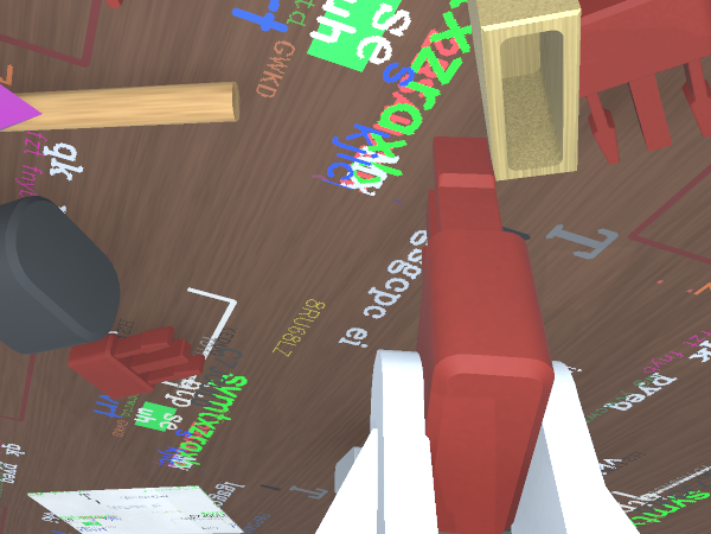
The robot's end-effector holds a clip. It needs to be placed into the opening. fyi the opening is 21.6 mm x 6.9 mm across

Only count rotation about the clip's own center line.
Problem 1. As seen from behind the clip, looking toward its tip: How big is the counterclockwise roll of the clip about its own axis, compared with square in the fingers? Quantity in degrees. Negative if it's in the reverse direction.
4
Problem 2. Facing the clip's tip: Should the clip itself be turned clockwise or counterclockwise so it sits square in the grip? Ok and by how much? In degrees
counterclockwise, 4 deg
